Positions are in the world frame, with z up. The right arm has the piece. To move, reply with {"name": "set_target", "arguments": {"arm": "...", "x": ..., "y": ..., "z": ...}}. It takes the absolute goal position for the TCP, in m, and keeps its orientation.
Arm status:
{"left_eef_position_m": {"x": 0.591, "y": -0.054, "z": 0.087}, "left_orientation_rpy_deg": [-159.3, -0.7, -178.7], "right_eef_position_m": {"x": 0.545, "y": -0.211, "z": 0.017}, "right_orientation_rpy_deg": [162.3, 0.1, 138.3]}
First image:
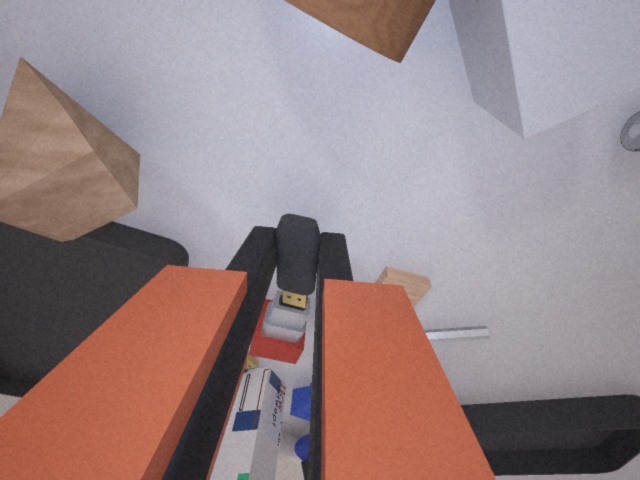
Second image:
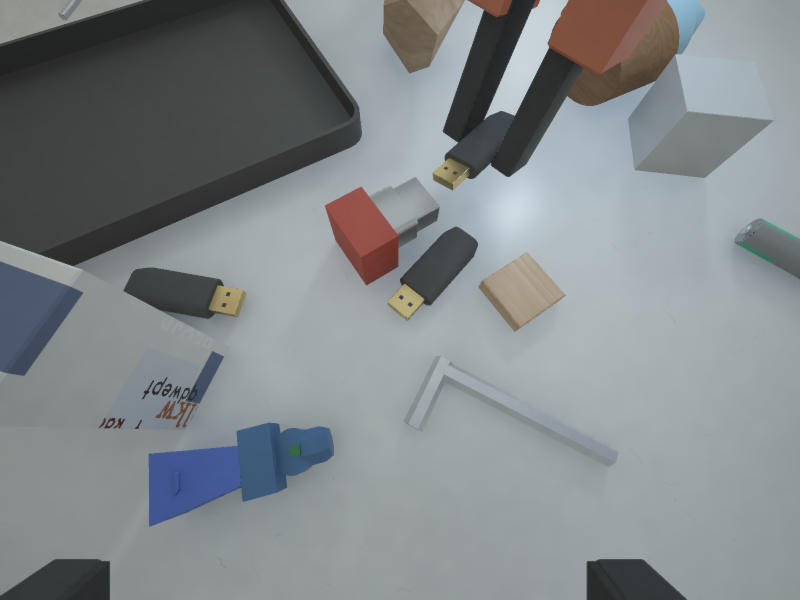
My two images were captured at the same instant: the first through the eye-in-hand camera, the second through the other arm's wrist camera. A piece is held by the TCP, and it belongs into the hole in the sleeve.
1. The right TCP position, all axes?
{"x": 0.545, "y": -0.211, "z": 0.017}
